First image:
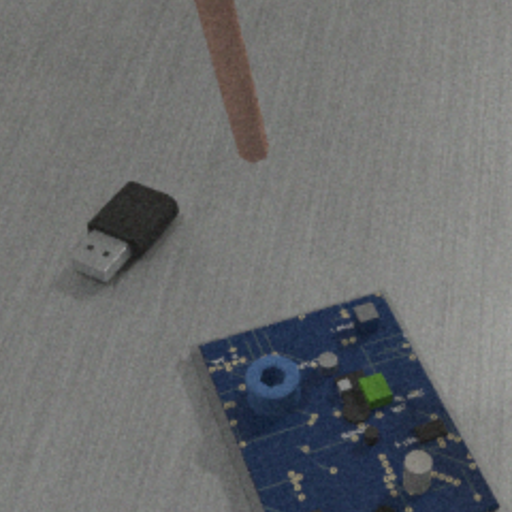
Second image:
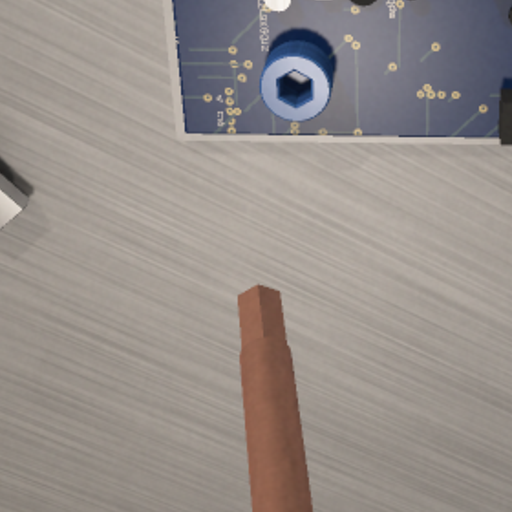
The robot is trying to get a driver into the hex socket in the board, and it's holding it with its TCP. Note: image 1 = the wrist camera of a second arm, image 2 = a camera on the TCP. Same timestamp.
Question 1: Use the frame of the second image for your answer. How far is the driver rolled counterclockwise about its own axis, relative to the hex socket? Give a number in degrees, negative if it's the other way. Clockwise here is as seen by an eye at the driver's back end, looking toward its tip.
1
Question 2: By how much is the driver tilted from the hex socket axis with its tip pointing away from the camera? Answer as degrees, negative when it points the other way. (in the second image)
-6
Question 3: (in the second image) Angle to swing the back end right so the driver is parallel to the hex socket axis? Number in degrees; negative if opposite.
-13
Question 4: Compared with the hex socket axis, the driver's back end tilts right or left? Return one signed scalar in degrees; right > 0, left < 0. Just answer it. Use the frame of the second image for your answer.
13
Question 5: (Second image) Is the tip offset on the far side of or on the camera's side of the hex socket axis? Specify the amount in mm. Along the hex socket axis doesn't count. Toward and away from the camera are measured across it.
0.2 mm to the far side
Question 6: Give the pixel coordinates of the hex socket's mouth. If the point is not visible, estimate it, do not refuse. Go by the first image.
(272, 375)
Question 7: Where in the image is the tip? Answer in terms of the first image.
(254, 151)
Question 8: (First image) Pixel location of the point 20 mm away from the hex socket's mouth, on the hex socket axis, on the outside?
(268, 321)
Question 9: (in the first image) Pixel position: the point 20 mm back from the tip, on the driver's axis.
(236, 83)
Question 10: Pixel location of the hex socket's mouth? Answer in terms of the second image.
(295, 89)
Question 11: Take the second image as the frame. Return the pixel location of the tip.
(259, 300)
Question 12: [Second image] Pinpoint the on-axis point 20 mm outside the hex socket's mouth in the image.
(283, 130)
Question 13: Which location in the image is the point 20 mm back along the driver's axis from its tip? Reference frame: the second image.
(272, 418)
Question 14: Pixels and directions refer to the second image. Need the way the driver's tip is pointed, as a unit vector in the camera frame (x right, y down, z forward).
[-0.22, -0.61, 0.76]
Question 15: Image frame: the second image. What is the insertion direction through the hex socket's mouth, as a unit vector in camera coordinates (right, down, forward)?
[-0.05, -0.48, 0.88]
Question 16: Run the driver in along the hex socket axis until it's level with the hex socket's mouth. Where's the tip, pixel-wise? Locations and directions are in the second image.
(310, 94)
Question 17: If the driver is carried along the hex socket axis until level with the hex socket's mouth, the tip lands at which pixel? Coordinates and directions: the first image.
(272, 385)
